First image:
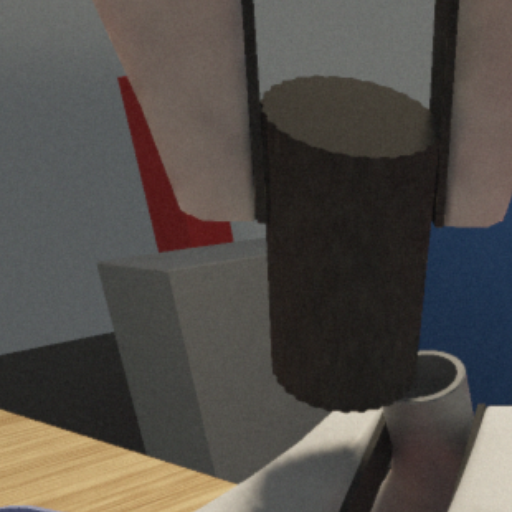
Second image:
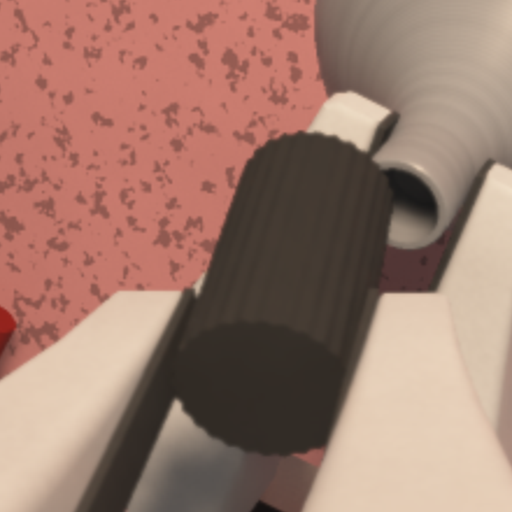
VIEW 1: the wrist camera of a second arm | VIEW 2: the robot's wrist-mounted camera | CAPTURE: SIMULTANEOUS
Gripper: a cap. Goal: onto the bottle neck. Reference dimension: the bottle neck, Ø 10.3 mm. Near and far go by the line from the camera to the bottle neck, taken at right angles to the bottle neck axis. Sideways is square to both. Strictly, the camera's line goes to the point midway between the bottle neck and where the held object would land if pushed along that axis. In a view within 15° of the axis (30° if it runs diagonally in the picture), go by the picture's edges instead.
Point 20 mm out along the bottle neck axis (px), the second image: (323, 305)
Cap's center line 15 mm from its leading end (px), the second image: (292, 288)
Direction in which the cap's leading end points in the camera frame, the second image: [0.01, -0.67, 0.74]
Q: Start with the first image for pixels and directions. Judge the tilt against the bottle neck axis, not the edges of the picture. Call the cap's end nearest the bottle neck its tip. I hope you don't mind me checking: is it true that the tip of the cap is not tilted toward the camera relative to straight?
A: Yes
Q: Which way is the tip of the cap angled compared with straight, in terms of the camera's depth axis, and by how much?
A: Away from the camera, 6°
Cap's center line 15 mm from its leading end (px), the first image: (349, 252)
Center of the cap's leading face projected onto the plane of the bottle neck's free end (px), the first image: (350, 385)
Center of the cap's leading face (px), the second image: (317, 197)
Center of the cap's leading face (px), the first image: (345, 367)
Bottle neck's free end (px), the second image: (399, 206)
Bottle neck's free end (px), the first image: (420, 375)
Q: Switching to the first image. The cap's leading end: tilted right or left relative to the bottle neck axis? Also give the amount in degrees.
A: Left, 14°
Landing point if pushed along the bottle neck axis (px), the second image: (326, 186)
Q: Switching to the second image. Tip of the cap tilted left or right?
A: Left
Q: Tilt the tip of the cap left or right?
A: Right
